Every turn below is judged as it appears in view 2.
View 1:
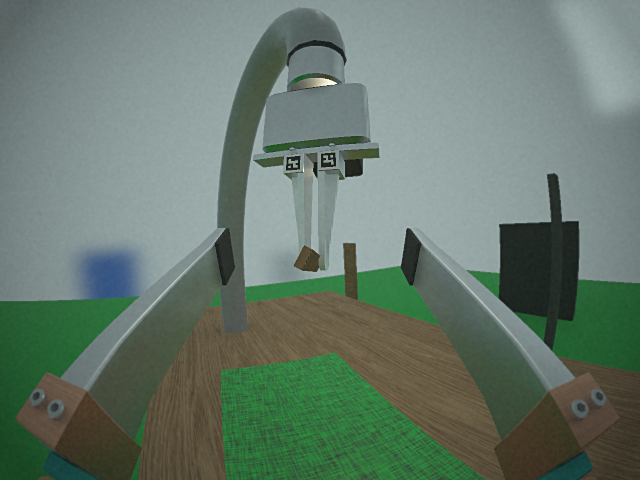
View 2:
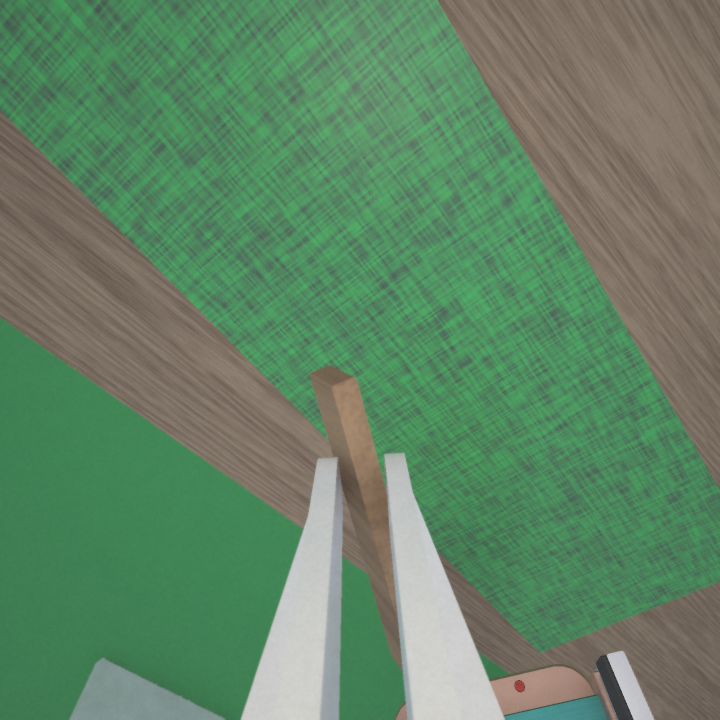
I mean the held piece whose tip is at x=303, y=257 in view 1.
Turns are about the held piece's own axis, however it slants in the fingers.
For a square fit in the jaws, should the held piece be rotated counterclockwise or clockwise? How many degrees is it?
Clockwise, 26.2 degrees

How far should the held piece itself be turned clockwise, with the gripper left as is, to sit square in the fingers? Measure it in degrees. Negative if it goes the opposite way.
26.2

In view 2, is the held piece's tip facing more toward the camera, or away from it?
Away
